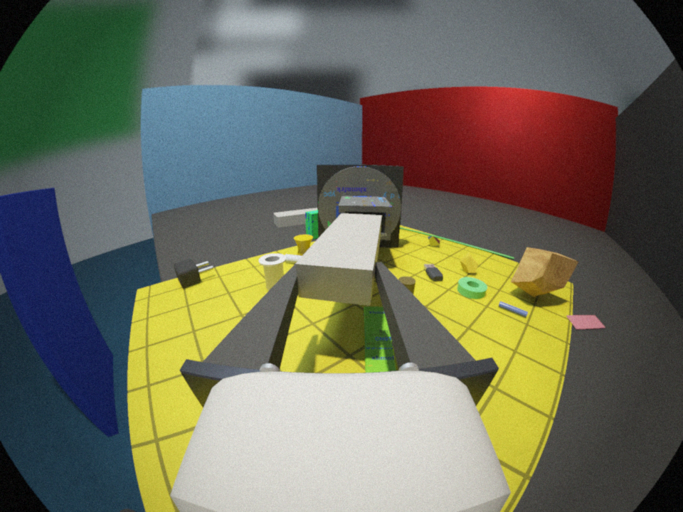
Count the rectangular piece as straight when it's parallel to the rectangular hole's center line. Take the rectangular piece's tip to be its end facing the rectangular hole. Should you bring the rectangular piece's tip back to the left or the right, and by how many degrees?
The left, 8°
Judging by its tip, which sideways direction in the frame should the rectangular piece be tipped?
Left
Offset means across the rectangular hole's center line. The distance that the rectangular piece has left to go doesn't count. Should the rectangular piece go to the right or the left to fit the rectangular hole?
It should go to the right.
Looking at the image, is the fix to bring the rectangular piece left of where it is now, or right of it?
The fix is to bring it right.
